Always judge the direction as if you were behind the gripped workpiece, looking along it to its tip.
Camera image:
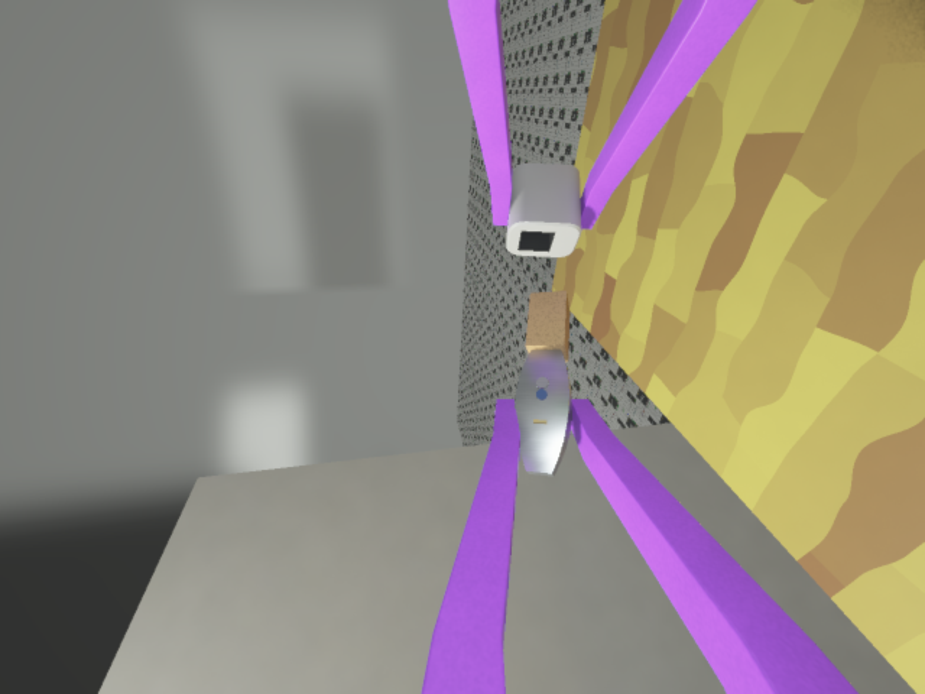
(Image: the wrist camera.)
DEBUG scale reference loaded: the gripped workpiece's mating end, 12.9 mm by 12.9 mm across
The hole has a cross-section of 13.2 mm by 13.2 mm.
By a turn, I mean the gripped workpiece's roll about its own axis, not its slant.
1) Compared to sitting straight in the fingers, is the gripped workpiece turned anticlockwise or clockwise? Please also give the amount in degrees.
anticlockwise, 17 deg
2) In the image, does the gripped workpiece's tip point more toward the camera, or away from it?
away
